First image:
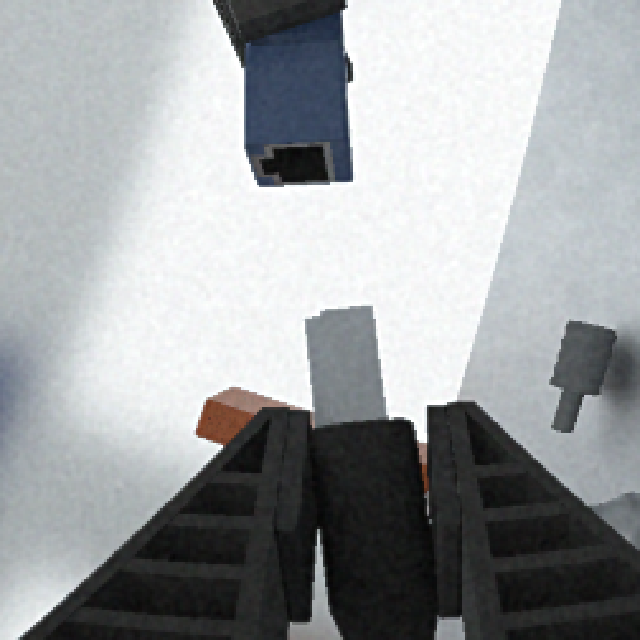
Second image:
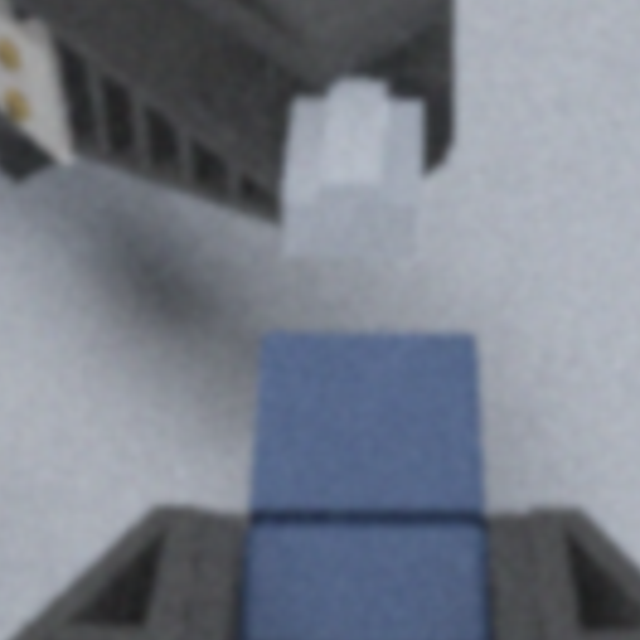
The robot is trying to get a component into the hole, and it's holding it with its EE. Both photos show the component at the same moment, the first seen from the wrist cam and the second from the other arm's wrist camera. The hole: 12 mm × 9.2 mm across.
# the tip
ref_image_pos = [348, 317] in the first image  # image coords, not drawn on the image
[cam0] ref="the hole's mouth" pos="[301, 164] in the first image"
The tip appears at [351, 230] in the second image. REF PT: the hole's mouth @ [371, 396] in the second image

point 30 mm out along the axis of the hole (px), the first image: [309, 368]
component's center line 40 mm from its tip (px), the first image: [388, 619]
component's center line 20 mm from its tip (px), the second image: [361, 94]
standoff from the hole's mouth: 23.7 mm
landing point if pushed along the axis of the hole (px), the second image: [345, 441]
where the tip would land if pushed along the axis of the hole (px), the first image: [338, 156]

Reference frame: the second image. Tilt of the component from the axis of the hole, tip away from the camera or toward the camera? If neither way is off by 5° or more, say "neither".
neither

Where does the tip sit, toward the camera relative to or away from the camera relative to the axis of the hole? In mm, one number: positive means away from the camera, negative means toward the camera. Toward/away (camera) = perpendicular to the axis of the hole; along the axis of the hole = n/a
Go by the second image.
5.5

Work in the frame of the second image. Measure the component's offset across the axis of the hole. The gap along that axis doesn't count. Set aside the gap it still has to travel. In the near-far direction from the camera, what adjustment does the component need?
Move it nearer the camera.

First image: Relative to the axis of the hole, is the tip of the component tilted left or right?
left

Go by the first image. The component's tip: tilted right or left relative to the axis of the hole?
left
